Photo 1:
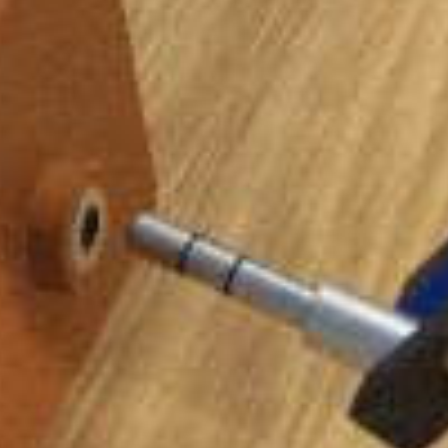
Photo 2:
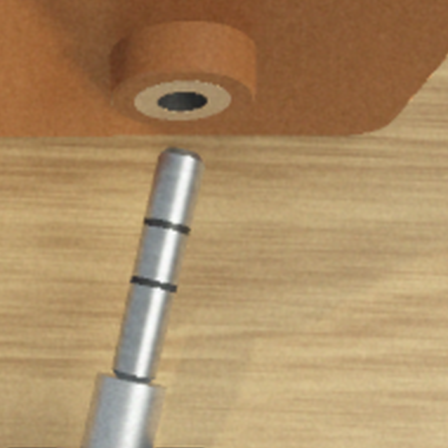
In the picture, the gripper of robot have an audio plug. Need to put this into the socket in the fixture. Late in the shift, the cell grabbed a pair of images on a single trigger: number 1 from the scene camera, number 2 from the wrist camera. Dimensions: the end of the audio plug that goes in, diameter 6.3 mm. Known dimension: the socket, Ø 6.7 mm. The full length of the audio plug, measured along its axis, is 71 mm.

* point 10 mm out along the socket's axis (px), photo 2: (181, 180)
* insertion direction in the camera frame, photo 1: [-0.94, -0.12, 0.31]
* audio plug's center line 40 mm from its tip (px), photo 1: (382, 343)
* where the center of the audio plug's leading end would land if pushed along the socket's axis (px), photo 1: (88, 222)
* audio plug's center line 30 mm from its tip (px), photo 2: (132, 380)
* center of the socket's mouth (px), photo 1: (89, 229)

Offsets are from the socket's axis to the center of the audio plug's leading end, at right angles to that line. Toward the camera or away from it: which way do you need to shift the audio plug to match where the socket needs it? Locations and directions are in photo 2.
Away

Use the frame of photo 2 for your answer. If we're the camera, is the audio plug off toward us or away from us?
toward us
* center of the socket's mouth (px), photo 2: (182, 101)
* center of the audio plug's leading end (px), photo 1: (134, 229)
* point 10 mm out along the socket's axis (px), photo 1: (156, 239)
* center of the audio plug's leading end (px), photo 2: (183, 152)
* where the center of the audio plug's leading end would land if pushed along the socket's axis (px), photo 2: (183, 97)

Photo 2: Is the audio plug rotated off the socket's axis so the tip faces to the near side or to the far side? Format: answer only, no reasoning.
near side

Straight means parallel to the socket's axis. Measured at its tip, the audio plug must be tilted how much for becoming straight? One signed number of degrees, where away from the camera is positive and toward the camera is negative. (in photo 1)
-3°

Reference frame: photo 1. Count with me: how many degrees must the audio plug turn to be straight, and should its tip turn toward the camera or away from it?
3 degrees, toward the camera.

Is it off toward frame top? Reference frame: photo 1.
Yes

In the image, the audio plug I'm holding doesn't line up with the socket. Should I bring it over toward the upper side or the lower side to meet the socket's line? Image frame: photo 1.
lower
